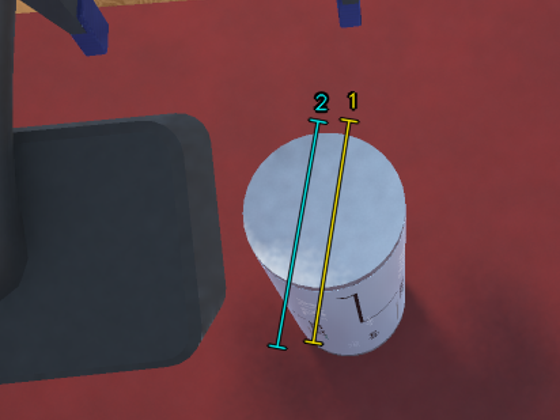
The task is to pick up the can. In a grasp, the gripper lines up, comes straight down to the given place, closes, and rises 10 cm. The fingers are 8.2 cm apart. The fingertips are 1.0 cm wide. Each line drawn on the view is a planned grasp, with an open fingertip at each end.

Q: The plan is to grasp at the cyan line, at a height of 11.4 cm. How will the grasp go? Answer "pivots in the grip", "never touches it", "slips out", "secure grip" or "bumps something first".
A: secure grip
